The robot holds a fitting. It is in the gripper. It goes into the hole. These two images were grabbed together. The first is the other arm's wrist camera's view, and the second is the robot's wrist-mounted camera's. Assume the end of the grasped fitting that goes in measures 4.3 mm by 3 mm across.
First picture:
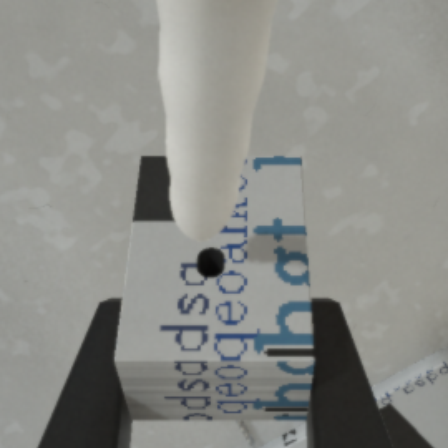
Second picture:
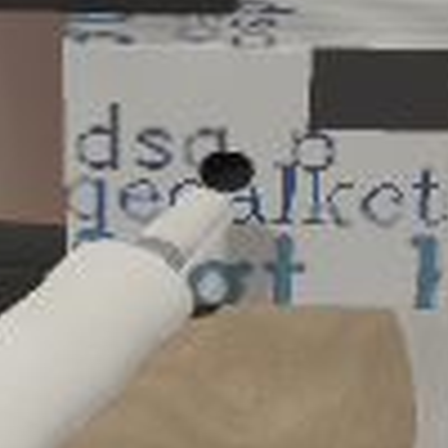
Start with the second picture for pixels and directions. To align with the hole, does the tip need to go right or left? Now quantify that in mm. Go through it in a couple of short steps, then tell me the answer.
Tip at (210, 206), hole at (226, 171)
Gap along the axis ≈ 8.9 mm
Pushed straight in, it lands at (213, 165)
Its miss has a component of 13.6 px left
Scale that way ≈ 11.78 px/mm
Offset = 13.6 / 11.78 = 1.2 mm
Final answer: 1.2 mm right
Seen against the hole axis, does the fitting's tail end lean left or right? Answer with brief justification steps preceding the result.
Tip at (210, 206)
30 mm back along its center line: (26, 383)
If it were straight, that would be at (198, 375)
The difference has a component of 174.3 px left
At about 14.24 px/mm, that's 174.3 / 14.24 = 12.2 mm
Its tail end leans asin(12.2 / 30) = 24° that way, so its tip points right
Final answer: Left
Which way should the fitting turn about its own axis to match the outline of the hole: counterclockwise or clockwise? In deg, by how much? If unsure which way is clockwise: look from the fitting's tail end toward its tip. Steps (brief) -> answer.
Across its tip, its midline runs from (186, 198) to (233, 213)
Matched to the hole, that would run from (186, 201) to (233, 211)
So it's rolled about 6° clockwise
Final answer: 6° counterclockwise
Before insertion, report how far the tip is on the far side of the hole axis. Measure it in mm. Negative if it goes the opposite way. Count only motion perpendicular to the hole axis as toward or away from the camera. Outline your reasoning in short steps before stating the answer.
The second picture: tip at (210, 206), hole at (226, 171)
The first picture: tip at (202, 224), hole at (210, 262)
Let g be the gap along the axis, d the offset away from the second picture's camera, and s the offset to the right in the second picture
s ≈ -1.2 mm
In the second picture it looks 2.7 mm out along the axis: 0.36 g + 0.93 d + 0.01 s = 2.7
In the first picture it looks 4.5 mm out along the axis: 0.6 g - 0.1 d + 0.8 s = 4.5
Solving: g = 9.0 mm, d = -0.6 mm
Final answer: -0.6
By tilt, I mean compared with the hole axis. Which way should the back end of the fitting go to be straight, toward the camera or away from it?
Toward the camera, by 6°.
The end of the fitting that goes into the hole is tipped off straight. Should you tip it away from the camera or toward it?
away
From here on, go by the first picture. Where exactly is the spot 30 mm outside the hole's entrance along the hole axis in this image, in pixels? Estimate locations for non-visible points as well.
(197, 71)
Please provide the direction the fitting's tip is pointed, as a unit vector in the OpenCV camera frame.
[-0.08, 0.25, 0.96]
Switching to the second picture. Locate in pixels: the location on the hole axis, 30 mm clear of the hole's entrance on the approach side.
(218, 326)
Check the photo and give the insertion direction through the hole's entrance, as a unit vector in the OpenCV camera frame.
[0.06, -0.60, 0.80]
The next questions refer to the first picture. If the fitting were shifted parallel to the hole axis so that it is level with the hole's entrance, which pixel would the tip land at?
(206, 269)
